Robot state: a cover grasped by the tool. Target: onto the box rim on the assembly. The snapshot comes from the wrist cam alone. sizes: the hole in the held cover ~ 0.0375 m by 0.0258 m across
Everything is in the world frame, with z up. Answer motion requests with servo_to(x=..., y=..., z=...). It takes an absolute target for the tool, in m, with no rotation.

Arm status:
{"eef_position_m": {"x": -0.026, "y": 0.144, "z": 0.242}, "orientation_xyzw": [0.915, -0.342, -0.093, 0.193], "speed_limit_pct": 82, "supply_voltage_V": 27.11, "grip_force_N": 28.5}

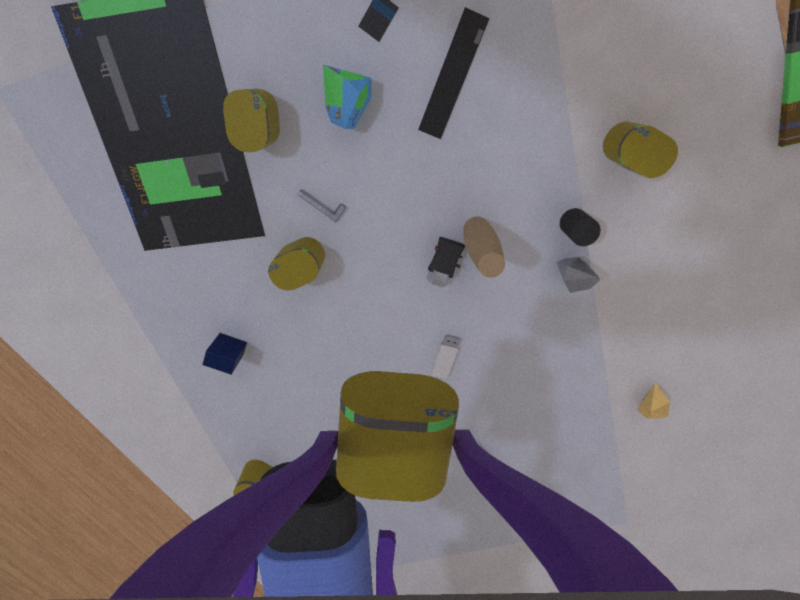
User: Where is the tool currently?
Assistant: {"x": -0.026, "y": 0.144, "z": 0.242}

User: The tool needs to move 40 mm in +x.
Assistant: servo_to(x=0.014, y=0.144, z=0.242)

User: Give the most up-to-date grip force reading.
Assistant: 28.5 N
